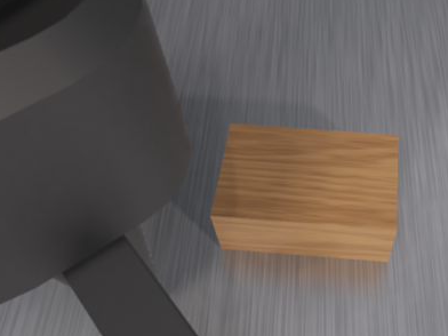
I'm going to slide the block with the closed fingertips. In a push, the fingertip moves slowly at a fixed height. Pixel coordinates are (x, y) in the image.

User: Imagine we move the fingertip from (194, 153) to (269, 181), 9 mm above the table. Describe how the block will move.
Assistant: It slides along with almost no turn.
